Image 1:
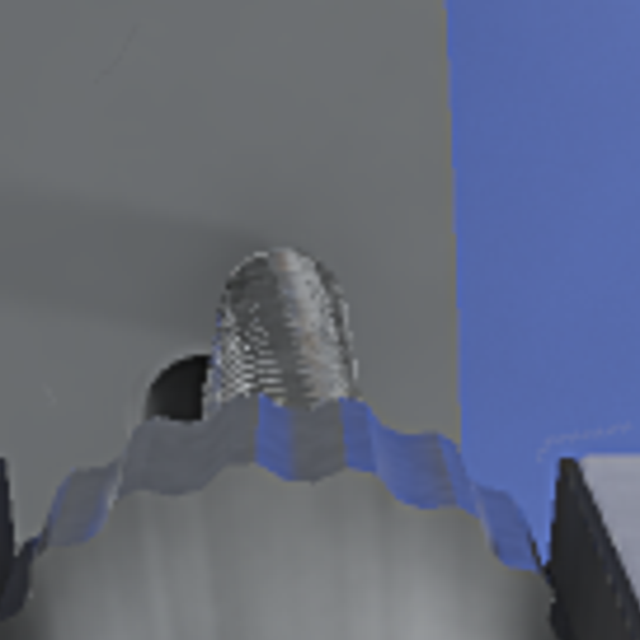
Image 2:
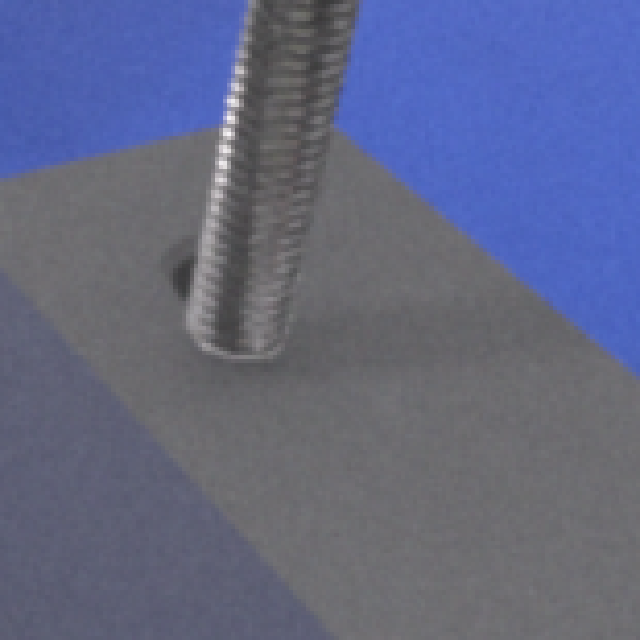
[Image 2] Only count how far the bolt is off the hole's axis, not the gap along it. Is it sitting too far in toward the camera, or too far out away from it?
Too far in toward the camera
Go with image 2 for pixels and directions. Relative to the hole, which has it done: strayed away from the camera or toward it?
toward
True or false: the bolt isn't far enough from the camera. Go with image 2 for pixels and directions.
True
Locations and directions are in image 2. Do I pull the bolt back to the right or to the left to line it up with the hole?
left
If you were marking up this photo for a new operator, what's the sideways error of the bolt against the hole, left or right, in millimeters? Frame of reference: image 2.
Right, 2.0 mm
